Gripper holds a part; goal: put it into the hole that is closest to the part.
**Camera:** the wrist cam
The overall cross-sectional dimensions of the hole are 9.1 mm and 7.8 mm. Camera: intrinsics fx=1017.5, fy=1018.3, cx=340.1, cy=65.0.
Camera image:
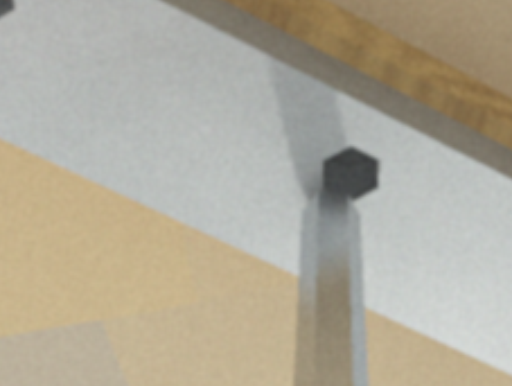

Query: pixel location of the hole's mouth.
(351, 174)
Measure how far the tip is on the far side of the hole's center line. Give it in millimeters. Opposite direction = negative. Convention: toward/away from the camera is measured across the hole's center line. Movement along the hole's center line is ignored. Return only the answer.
4.9
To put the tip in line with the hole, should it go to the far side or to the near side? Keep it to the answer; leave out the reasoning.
Near side
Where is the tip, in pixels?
(330, 212)
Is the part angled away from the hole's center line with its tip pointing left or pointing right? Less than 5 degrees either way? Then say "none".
none
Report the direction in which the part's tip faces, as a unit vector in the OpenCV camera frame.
[-0.01, -0.42, 0.91]
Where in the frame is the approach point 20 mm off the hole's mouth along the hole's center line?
(356, 255)
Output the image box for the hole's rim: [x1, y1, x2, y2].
[322, 147, 379, 201]
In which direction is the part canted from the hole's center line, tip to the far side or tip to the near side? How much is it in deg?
2 degrees to the near side
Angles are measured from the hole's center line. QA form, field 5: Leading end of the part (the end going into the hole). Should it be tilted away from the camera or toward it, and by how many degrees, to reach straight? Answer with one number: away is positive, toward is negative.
2°
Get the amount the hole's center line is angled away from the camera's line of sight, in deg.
29
